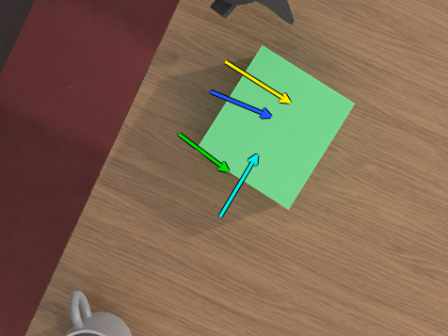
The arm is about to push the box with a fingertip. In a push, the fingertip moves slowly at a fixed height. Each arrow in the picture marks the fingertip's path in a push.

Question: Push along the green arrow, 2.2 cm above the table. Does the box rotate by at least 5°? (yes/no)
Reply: yes

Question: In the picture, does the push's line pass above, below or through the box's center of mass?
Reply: Below it

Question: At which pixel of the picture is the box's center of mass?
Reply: (272, 128)

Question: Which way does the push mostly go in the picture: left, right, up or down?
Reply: right
